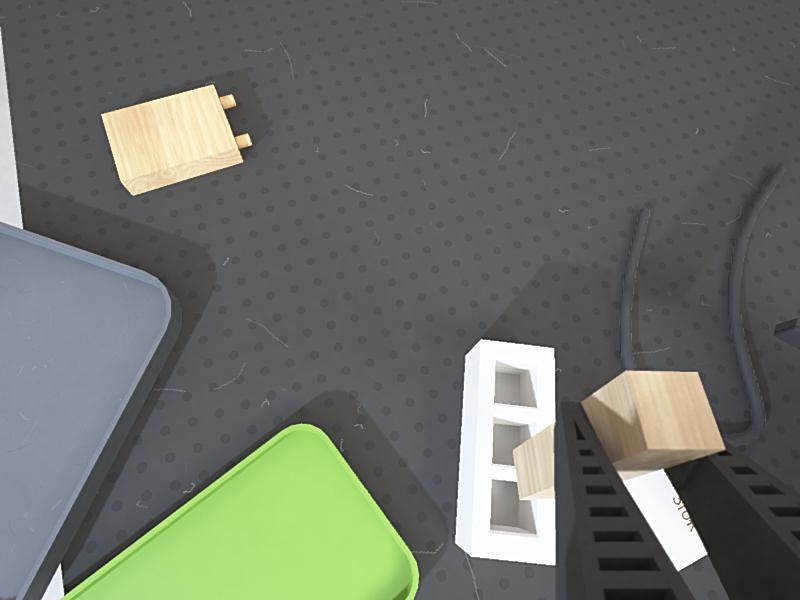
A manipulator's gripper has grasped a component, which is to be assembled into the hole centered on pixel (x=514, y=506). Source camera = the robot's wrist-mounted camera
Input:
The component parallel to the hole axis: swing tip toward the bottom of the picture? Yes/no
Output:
No

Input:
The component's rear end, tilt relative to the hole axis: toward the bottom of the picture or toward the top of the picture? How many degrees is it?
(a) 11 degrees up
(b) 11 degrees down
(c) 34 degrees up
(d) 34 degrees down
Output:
a

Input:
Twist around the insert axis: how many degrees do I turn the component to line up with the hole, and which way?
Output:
6°, clockwise

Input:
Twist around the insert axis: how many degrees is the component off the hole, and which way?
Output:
6°, counterclockwise

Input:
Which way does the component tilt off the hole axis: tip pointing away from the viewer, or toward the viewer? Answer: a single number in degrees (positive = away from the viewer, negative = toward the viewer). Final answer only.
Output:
0

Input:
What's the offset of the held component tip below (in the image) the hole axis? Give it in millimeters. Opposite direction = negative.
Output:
-13.4

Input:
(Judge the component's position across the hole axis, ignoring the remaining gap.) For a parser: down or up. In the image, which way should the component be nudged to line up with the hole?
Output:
down
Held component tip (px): (538, 474)
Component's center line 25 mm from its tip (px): (565, 461)
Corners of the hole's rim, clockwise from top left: (492, 478), (538, 483), (538, 535), (490, 530)
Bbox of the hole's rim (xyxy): [490, 478, 538, 535]
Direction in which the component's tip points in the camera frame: [-0.10, 0.50, 0.86]
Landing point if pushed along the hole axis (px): (516, 473)
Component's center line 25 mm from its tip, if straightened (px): (565, 475)
